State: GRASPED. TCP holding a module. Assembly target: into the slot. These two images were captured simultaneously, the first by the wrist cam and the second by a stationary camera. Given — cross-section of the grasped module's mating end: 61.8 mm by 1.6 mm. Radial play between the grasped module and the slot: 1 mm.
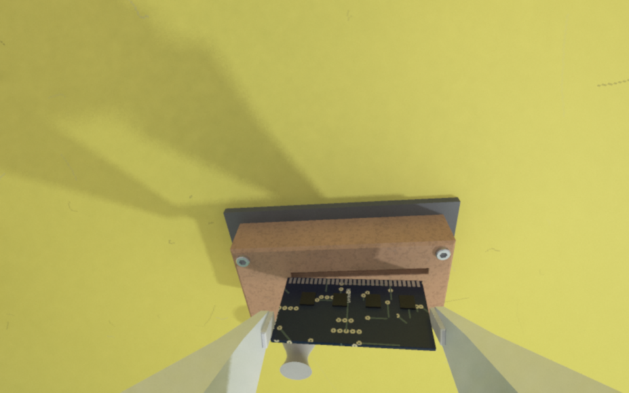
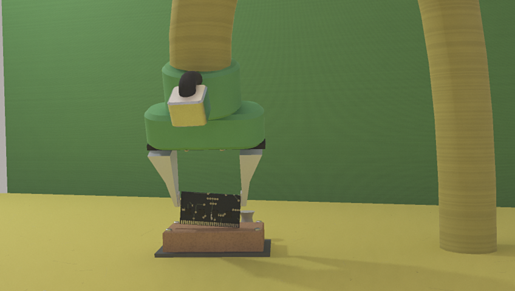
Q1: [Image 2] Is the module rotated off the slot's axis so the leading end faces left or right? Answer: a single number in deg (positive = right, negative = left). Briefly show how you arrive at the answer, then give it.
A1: Leading end at (209, 225)
30 mm back along its center line: (211, 197)
If it were straight, that would be at (209, 196)
The difference has a component of 2.1 px right
At about 0.98 px/mm, that's 2.1 / 0.98 = 2.1 mm
Its rear end leans asin(2.1 / 30) = 4° that way, so its leading end points left
Answer: -4

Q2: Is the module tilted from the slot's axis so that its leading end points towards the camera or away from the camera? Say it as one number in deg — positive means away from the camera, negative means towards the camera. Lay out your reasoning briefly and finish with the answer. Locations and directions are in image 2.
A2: If it were straight, the module would be seen about 80° from end-on
It's seen about 78° from end-on
Its rear end leans 80 - 78 = 2° towards the camera, so its leading end points away from the camera
Answer: 2
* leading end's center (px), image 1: (353, 279)
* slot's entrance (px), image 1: (358, 273)
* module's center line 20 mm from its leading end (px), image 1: (351, 315)
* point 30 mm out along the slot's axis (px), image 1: (363, 330)
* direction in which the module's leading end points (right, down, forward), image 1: [0.12, -0.51, 0.85]
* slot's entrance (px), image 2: (206, 228)
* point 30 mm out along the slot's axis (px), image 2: (206, 199)
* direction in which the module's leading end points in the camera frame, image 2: [-0.06, 1.00, 0.08]
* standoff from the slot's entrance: 2.5 mm
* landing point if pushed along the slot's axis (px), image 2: (209, 228)
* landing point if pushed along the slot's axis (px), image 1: (352, 275)

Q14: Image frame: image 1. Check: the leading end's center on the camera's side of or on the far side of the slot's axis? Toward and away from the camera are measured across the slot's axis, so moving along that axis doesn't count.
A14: far side

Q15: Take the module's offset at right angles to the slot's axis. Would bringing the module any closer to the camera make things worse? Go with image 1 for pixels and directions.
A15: No
